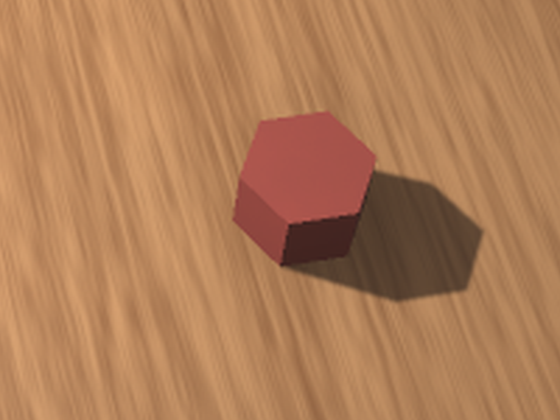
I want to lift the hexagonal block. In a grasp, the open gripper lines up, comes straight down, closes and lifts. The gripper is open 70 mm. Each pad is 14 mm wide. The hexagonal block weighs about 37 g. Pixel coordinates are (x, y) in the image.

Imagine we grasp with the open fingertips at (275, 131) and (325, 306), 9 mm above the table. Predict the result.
It's held firmly, and lifts cleanly.
